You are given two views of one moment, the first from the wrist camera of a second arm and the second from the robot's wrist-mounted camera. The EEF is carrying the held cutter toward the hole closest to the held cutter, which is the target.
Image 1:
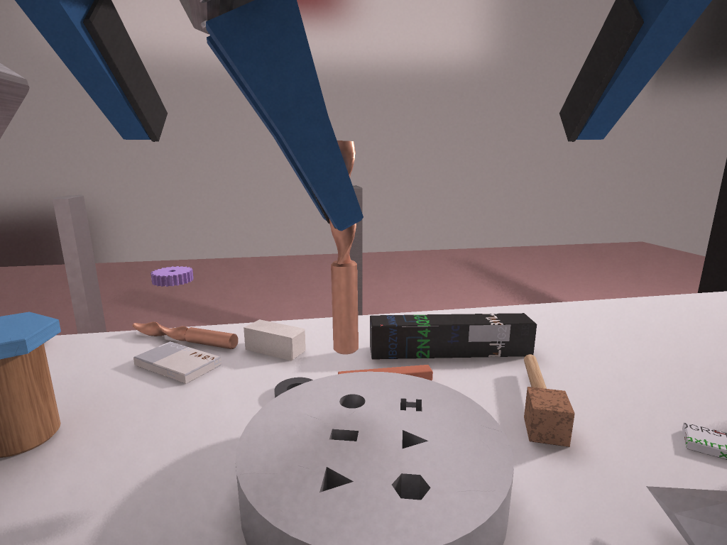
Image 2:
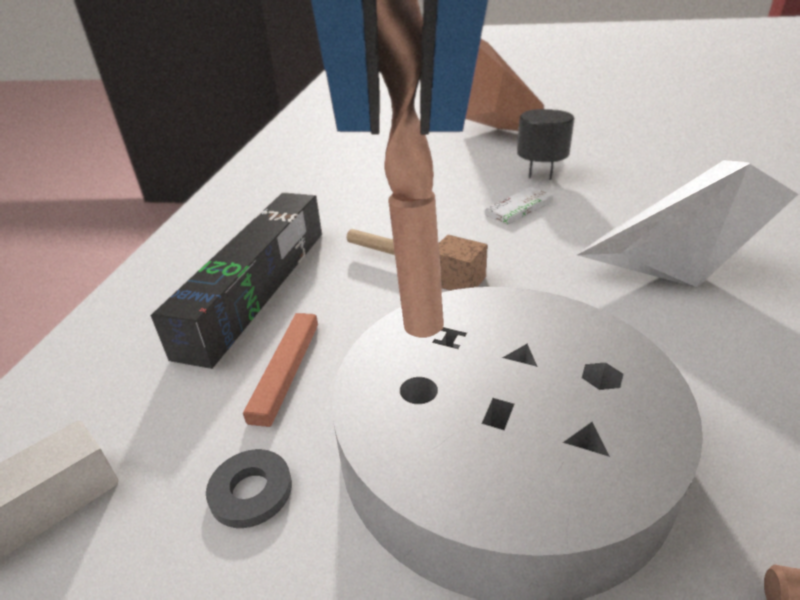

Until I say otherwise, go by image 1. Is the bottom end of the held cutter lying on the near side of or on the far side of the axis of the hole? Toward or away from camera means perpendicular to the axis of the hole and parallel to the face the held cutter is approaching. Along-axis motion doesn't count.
near side
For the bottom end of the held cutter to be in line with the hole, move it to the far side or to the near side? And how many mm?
far side, 2.9 mm
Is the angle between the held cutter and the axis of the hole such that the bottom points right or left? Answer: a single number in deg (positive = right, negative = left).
1
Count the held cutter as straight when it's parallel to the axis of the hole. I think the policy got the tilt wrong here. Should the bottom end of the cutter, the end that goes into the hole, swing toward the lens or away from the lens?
away
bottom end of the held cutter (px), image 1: x=346, y=350
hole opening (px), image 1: x=352, y=401
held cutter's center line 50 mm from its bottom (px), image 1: x=343, y=233
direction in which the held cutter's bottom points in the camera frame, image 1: [0.01, 0.98, 0.21]
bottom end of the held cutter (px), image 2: x=423, y=327
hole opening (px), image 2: x=418, y=390
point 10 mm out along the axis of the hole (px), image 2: x=417, y=365
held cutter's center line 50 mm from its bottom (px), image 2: x=406, y=143
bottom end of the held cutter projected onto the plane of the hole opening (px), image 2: x=426, y=397
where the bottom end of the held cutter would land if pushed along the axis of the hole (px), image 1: x=346, y=404
